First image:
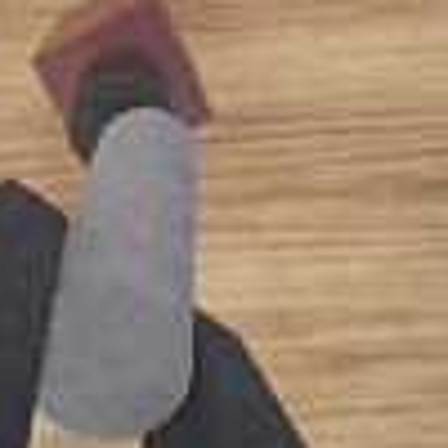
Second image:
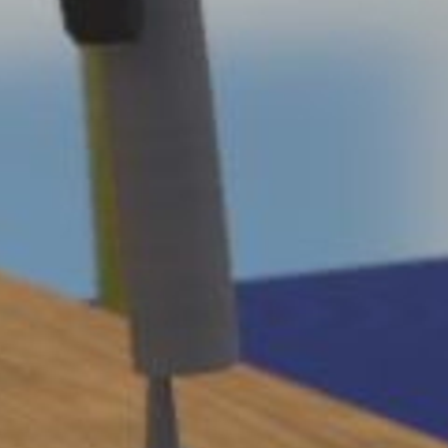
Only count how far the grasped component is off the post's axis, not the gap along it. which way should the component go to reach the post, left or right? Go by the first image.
left

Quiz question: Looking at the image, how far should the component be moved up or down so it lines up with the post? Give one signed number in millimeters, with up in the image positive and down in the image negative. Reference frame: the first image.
-1.9 mm

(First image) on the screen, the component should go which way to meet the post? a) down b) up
a

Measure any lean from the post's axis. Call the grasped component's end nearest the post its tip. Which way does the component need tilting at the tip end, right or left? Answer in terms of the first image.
Left

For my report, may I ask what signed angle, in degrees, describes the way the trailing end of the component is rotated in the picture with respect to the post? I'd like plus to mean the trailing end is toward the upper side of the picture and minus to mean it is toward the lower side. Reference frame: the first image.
-1.7°

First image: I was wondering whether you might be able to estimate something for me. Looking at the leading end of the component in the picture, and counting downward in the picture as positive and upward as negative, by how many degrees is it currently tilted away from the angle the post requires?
-1.7°
